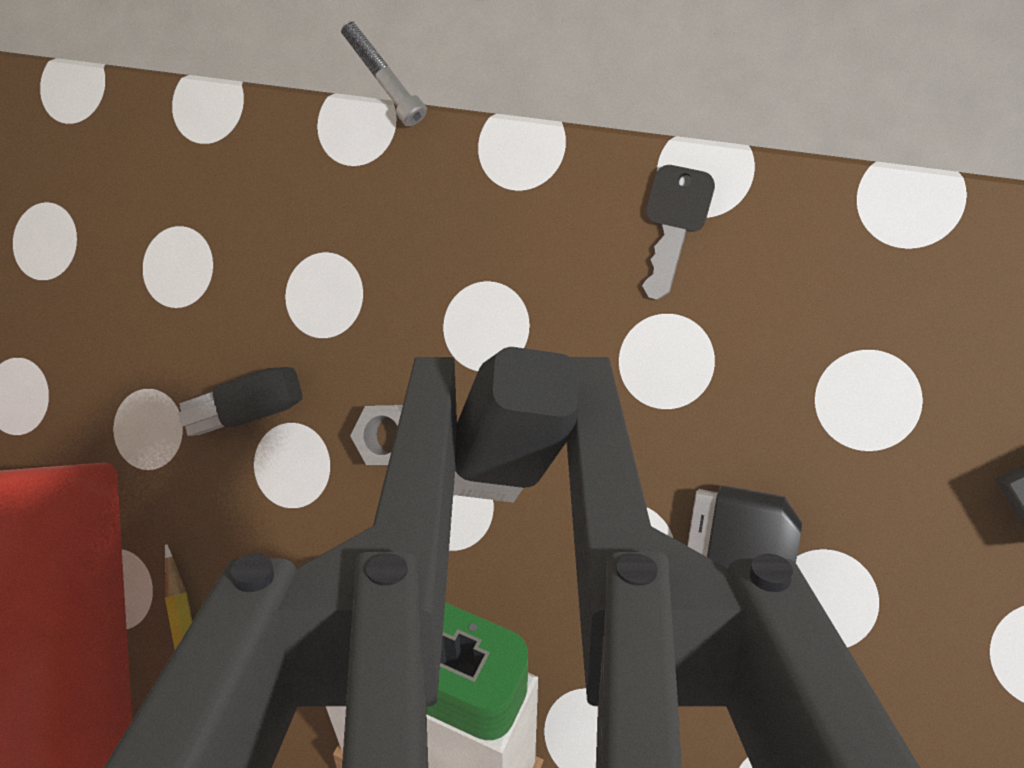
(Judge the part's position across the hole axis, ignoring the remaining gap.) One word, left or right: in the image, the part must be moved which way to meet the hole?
left

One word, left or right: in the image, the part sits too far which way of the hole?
right

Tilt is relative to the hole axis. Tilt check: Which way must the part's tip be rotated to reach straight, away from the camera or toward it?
The tip must be rotated 17.0° toward the camera.

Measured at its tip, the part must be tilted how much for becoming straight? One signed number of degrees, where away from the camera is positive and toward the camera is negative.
-17.0°

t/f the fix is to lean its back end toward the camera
false

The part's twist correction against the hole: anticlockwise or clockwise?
The twist correction is clockwise.

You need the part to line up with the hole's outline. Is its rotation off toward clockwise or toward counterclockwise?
It's off toward counterclockwise.

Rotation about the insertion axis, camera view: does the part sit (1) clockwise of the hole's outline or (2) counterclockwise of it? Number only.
2

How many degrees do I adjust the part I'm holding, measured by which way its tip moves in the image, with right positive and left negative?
10.4°

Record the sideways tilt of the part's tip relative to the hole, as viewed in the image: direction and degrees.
Left, 10.4°

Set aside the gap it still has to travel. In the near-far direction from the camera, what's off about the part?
It's too near the camera.
